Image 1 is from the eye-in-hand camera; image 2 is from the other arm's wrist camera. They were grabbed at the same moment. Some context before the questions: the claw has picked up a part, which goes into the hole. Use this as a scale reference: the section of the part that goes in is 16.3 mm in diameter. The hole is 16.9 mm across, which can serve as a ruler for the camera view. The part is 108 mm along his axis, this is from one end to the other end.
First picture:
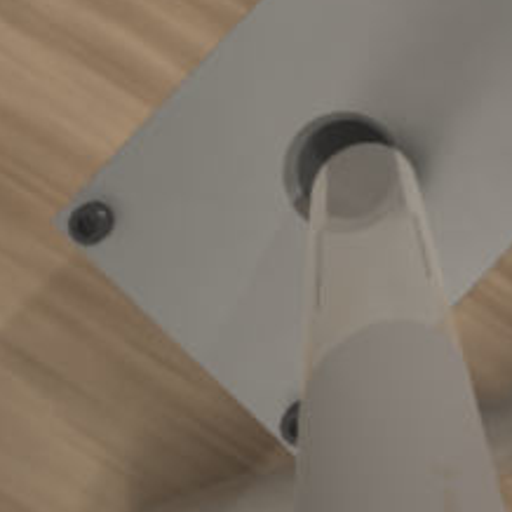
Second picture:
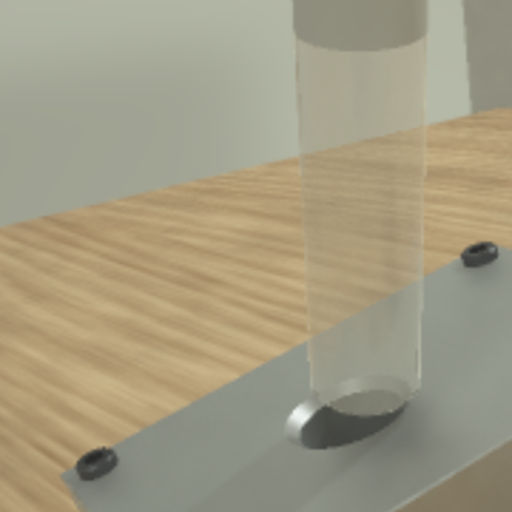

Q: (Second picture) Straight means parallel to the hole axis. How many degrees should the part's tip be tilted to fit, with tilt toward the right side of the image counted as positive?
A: 16°
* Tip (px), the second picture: (365, 386)
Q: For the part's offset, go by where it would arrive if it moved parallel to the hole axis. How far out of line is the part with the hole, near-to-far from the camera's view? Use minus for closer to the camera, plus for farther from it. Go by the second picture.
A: -3.4 mm
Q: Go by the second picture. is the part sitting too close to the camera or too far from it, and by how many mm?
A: too close to the camera, 3.4 mm
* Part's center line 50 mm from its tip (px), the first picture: (384, 379)
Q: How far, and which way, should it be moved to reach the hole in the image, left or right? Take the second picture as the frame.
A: 3.7 mm left
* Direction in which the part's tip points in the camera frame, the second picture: [0.01, 0.82, 0.57]
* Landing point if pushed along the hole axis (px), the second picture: (374, 411)
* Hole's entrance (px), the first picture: (343, 172)
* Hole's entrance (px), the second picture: (347, 410)
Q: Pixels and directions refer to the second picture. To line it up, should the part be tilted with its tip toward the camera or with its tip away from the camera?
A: Tilt it 11° with its tip toward the camera.
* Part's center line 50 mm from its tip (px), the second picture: (361, 57)
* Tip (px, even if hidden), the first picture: (364, 190)
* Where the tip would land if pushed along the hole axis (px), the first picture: (372, 180)
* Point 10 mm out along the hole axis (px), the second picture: (326, 354)
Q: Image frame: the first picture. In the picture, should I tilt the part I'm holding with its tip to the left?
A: No
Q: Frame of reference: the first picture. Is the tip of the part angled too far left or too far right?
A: Too far left
